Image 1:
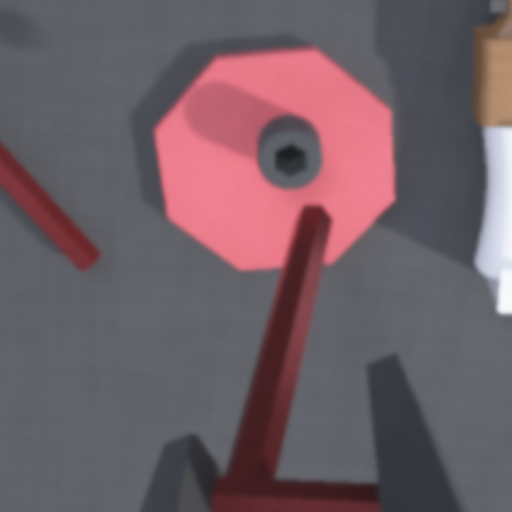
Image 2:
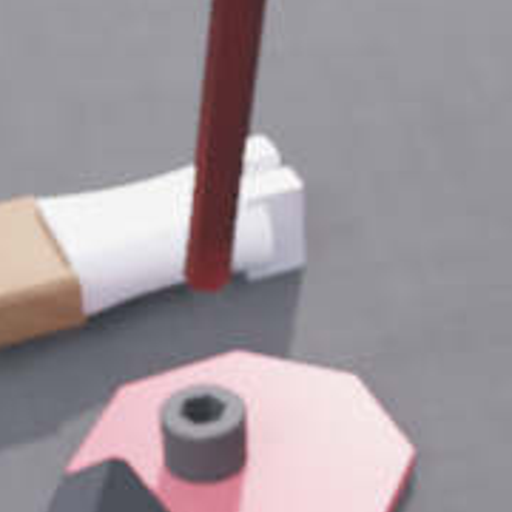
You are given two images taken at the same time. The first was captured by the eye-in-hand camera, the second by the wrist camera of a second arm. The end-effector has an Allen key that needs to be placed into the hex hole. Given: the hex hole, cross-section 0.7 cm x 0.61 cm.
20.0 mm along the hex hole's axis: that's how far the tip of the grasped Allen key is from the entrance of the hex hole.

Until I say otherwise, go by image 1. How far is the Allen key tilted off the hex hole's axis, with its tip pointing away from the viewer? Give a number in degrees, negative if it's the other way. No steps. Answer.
-4

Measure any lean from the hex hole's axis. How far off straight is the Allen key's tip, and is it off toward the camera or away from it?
4°, toward the camera

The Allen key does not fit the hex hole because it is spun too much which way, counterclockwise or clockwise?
clockwise

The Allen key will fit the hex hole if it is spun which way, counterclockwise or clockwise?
counterclockwise

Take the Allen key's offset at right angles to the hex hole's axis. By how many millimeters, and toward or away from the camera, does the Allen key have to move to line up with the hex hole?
3 mm toward the camera.

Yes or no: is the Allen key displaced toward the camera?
No

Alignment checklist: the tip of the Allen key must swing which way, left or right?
left

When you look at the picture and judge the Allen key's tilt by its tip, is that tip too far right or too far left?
The tip is too far right.
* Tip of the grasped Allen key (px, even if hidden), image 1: [314, 218]
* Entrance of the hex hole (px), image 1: [290, 160]
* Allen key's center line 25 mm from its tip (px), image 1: [294, 297]
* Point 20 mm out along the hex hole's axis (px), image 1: [293, 203]
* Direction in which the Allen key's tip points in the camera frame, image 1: [0.19, -0.67, 0.72]
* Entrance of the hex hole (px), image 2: [202, 409]
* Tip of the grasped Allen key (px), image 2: [206, 278]
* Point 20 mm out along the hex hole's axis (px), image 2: [194, 298]
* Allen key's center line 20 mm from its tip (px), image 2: [218, 170]
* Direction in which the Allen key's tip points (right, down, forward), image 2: [-0.15, 0.67, 0.72]
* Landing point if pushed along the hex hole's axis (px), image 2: [213, 388]
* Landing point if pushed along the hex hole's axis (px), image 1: [309, 174]

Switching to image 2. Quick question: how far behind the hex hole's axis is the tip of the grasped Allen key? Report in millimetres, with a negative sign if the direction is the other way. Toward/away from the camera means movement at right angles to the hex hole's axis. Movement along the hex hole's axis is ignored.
4

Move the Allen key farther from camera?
No
